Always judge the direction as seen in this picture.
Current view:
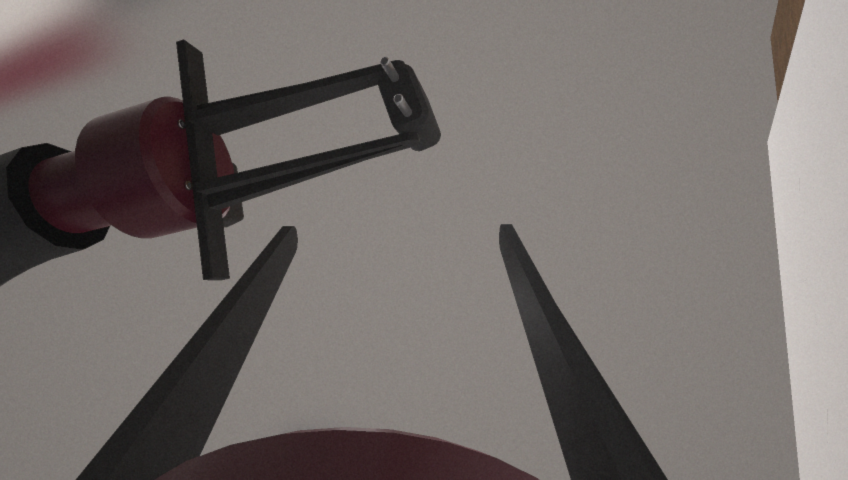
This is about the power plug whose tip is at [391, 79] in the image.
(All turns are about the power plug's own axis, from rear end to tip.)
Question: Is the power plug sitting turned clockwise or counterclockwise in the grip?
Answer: Counterclockwise
